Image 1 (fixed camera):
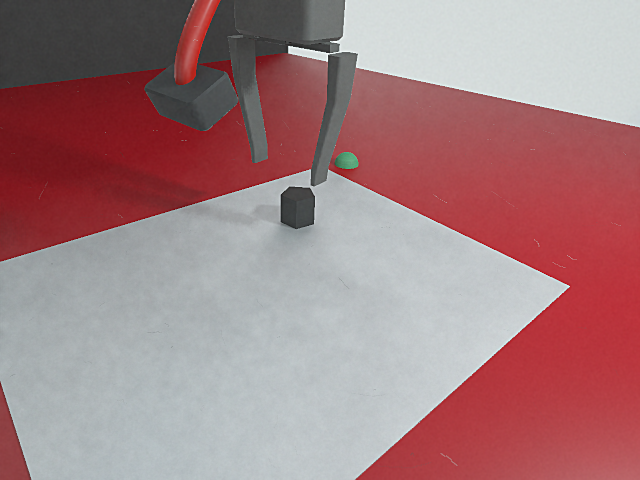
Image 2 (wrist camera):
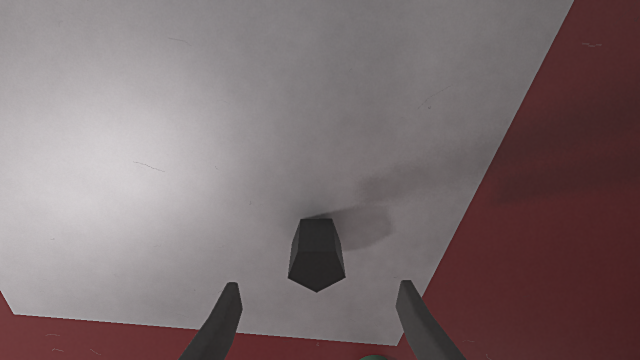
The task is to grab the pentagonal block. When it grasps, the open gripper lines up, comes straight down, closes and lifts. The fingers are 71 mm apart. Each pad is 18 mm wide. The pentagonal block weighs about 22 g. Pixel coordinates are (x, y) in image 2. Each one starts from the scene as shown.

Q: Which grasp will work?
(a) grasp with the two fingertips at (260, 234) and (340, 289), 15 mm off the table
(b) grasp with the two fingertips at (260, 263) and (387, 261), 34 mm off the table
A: (a)

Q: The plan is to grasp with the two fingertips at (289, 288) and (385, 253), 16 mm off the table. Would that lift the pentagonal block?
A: No

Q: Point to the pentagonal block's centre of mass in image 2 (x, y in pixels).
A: (316, 252)

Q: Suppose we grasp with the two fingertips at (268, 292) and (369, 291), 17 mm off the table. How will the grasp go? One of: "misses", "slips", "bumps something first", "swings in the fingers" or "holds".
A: misses

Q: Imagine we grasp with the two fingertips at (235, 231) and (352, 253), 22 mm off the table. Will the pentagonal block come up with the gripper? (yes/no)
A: yes

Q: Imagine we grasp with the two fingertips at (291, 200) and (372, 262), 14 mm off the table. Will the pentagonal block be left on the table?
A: Yes.

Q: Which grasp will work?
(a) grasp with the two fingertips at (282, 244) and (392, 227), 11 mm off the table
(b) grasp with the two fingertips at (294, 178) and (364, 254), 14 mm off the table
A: (a)

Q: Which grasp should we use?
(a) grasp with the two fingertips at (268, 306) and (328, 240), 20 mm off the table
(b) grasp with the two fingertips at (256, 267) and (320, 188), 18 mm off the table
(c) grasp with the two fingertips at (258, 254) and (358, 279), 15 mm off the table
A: (c)
